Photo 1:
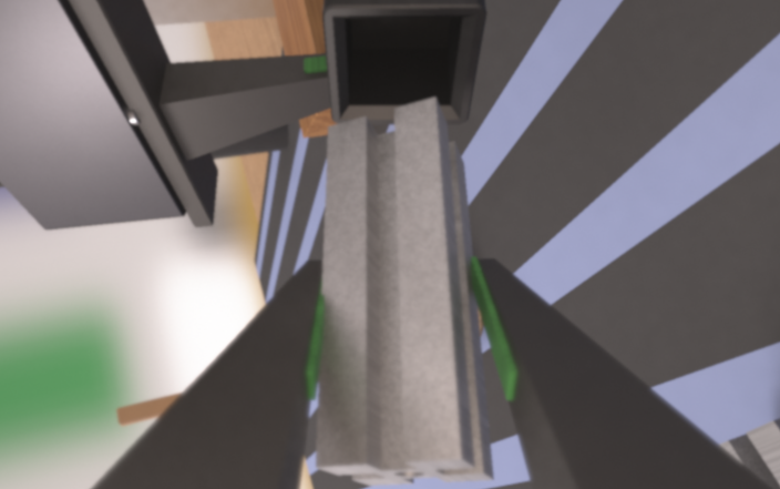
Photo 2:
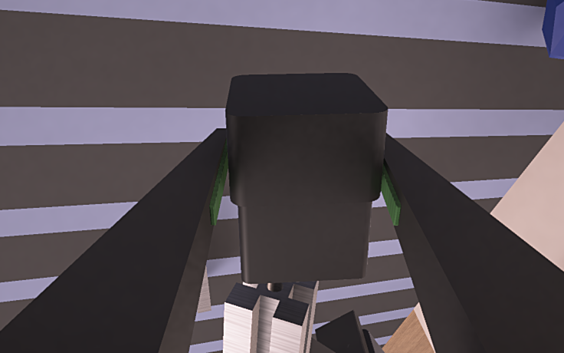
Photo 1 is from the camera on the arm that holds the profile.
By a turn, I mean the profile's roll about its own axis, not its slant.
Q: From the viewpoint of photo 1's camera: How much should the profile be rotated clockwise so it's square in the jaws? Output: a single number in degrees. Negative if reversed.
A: 21
